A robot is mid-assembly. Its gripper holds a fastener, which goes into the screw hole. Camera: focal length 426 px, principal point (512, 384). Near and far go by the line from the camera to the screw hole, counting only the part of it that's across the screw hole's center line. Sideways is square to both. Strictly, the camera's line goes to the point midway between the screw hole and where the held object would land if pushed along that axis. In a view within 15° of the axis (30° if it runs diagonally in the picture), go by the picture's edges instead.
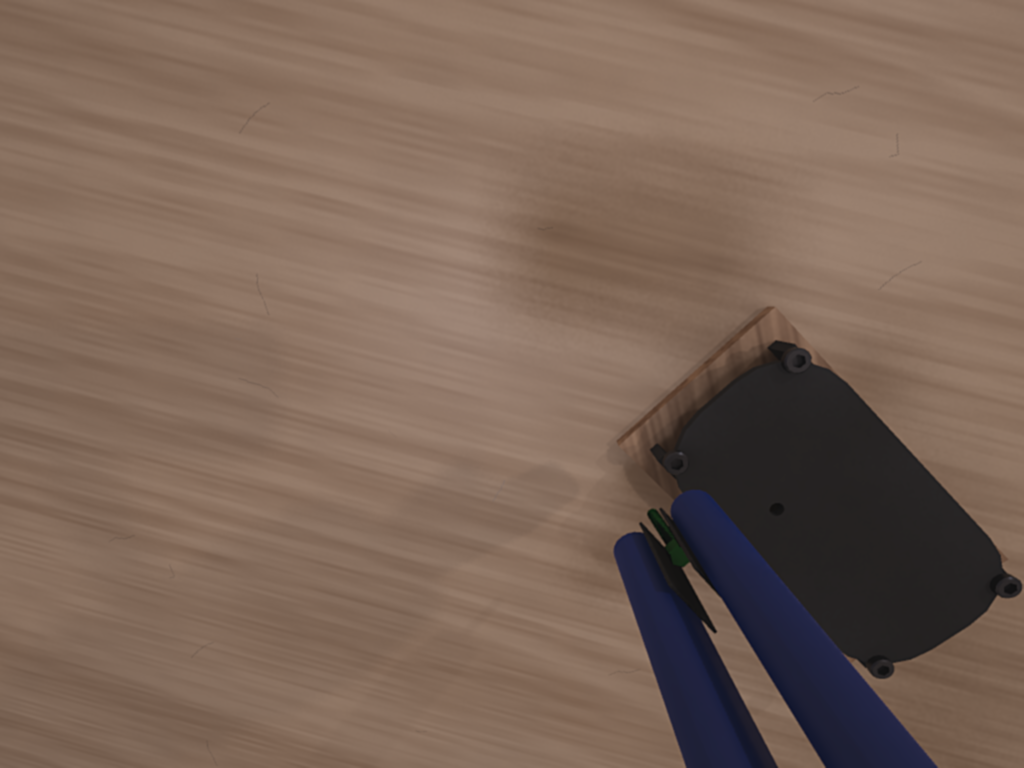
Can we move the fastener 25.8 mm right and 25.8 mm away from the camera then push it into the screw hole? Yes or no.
No. Swing the fastener's back end 4° left, pivoting on its tip. Then make that move, and push it straight in.
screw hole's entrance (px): (776, 509)
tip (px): (652, 513)
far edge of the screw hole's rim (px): (781, 514)
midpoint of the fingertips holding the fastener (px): (669, 536)
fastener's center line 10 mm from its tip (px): (665, 533)
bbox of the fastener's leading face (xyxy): [646, 508, 658, 519]
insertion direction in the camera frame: [0.07, -0.20, 0.98]
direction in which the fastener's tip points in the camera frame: [0.02, -0.16, 0.99]
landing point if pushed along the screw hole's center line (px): (642, 493)
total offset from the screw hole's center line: 36.5 mm
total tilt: 4°
